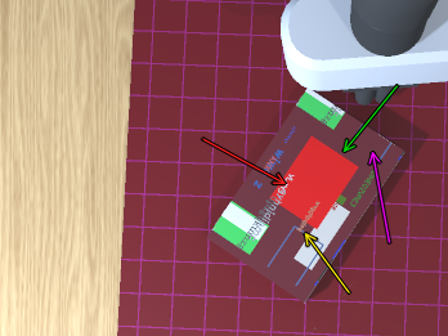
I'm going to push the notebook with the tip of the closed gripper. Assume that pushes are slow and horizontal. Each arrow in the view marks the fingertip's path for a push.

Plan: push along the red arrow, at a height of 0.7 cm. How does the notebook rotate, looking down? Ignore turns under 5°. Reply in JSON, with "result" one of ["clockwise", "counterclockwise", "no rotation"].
{"result": "no rotation"}
